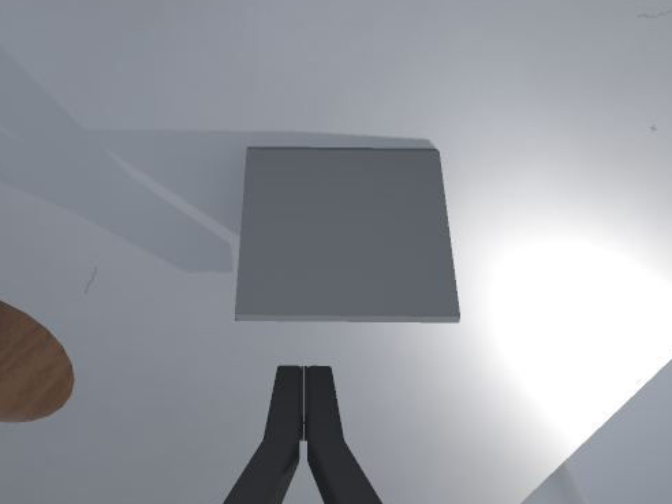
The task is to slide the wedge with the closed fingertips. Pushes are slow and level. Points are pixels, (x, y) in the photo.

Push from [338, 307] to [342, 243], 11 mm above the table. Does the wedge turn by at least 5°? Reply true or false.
false
